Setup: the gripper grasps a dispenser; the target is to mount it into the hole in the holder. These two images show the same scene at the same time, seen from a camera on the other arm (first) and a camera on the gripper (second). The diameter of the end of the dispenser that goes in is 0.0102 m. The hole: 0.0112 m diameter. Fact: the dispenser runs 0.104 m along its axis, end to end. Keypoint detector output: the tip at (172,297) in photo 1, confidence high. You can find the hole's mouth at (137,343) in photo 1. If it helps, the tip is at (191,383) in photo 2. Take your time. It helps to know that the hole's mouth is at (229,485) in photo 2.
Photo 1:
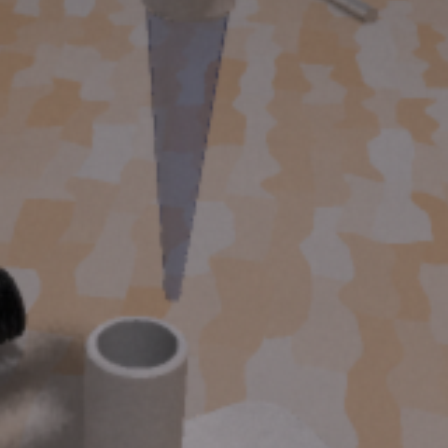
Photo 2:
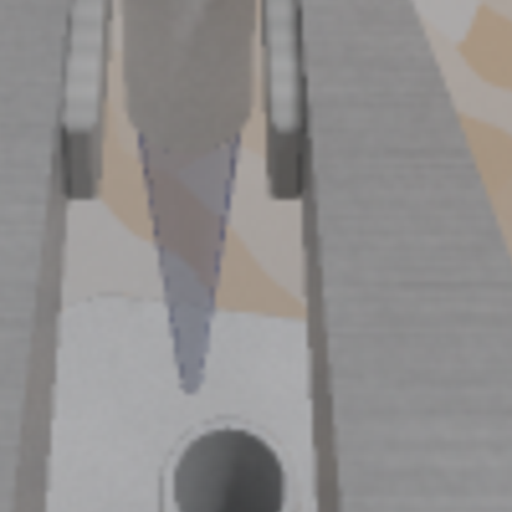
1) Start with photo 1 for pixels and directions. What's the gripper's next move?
Move the dispenser 4.5 mm left and 8.8 mm towards the camera. Then push it straight in.

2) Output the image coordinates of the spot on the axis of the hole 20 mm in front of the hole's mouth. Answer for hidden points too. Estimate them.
(141,215)

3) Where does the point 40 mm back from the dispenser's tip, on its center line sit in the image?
(186,29)

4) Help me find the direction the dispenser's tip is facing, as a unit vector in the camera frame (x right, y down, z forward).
[-0.04, 0.85, 0.52]

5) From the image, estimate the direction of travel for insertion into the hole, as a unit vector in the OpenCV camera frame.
[-0.04, 0.85, 0.52]

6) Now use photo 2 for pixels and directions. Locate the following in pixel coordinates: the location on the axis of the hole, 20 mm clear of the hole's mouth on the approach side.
(230,365)

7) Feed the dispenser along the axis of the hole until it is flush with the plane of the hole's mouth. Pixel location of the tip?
(191,394)

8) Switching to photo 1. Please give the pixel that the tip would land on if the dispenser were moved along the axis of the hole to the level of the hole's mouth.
(171,308)

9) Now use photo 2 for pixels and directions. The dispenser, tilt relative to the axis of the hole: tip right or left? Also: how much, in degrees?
0.0°
